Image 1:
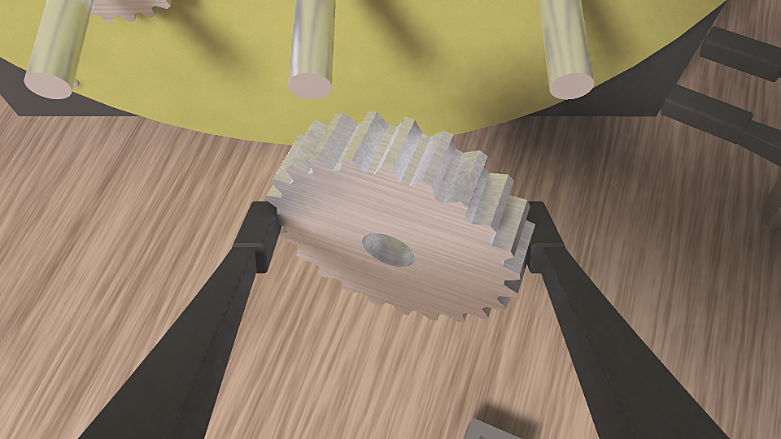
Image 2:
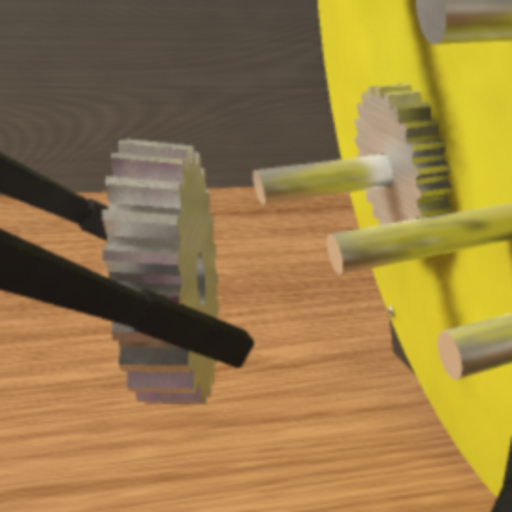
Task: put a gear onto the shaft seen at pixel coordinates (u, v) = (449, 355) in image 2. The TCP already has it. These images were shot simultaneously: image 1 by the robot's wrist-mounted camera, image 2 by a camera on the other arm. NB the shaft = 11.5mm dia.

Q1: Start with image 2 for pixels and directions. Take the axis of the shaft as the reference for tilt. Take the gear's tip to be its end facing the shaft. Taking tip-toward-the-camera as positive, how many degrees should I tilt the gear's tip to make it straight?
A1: -15.6 degrees
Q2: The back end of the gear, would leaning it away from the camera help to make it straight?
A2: No
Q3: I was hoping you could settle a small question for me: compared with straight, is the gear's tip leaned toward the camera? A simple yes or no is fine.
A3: Yes
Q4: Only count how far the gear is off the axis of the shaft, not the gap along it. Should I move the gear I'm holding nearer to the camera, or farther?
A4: I should move it nearer.
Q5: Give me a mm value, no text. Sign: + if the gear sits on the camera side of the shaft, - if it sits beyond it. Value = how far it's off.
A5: -34
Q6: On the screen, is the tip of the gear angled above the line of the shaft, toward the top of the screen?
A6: No
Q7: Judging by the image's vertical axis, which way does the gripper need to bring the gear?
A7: Down
